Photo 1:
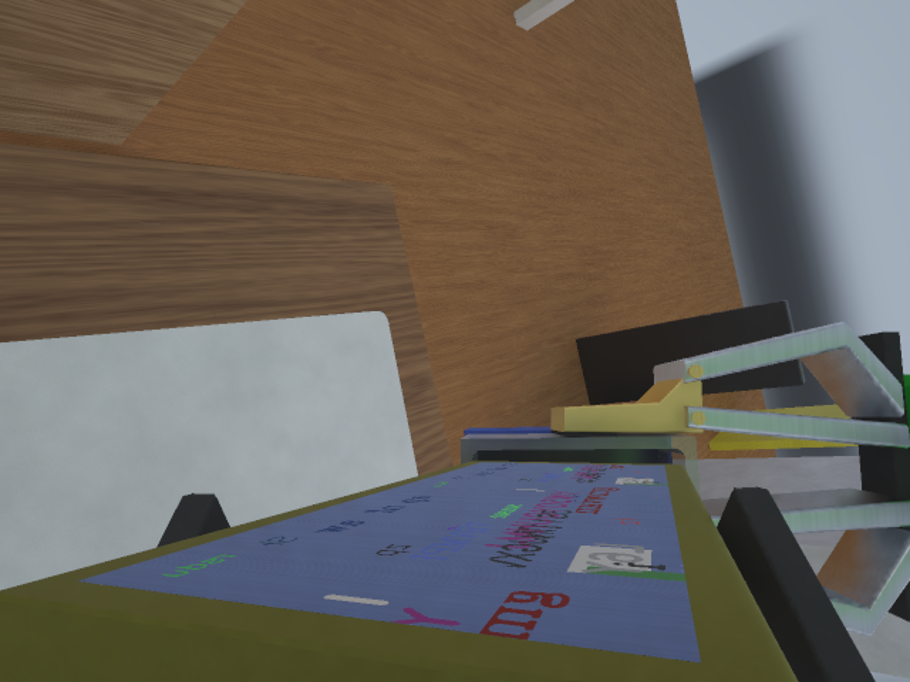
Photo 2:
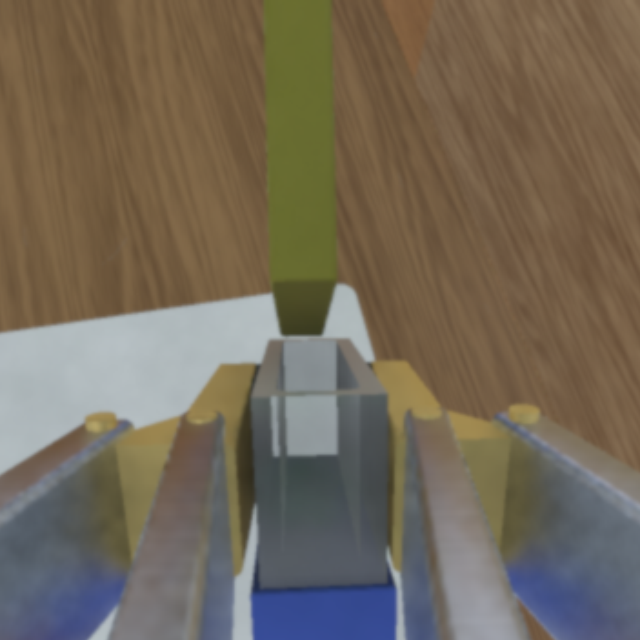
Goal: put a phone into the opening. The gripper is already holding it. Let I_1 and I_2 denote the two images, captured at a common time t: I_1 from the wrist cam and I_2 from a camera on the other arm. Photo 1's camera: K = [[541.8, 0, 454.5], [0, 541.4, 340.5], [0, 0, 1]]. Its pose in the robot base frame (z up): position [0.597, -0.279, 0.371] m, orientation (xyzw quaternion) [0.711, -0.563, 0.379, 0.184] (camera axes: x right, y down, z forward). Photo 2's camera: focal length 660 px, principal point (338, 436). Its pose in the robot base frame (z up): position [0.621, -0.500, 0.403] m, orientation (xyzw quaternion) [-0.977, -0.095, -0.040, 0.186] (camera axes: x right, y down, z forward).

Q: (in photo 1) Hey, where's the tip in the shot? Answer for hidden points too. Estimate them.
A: (571, 480)
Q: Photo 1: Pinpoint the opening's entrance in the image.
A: (577, 471)
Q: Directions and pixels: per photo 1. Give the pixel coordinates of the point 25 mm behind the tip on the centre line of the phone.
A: (557, 492)
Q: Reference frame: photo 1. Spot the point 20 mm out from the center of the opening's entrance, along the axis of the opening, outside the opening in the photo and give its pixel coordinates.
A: (585, 479)
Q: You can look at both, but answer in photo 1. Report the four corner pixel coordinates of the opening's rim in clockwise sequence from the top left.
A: (471, 450), (684, 448), (687, 492), (472, 493)
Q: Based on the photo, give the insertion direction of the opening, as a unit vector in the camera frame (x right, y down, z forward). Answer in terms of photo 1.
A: [0.10, 0.13, 0.99]
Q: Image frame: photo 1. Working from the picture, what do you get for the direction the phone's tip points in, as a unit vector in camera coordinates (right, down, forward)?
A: [0.34, 0.12, 0.93]
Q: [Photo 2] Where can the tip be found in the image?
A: (302, 315)
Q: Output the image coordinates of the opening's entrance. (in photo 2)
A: (313, 359)
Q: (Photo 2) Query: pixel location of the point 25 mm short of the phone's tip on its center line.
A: (299, 194)
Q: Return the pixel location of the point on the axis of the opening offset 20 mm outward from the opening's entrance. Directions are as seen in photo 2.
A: (310, 259)
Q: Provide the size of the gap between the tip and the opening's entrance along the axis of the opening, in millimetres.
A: 8.8
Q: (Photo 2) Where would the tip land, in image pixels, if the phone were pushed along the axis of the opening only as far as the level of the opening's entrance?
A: (303, 357)
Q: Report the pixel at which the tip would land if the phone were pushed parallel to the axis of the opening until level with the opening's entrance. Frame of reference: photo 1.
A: (567, 477)
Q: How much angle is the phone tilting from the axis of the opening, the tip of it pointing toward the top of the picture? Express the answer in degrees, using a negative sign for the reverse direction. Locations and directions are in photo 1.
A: -0.2
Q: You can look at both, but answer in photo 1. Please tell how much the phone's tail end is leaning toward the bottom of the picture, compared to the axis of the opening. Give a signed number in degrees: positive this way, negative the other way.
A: -0.2
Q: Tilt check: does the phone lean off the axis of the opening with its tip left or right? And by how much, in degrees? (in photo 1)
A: 14.4 degrees right
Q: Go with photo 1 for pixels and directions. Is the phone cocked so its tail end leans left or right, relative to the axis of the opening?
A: left
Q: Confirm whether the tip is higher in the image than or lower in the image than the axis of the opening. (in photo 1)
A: lower
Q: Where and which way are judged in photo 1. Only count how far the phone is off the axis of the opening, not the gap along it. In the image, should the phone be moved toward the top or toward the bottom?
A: Top
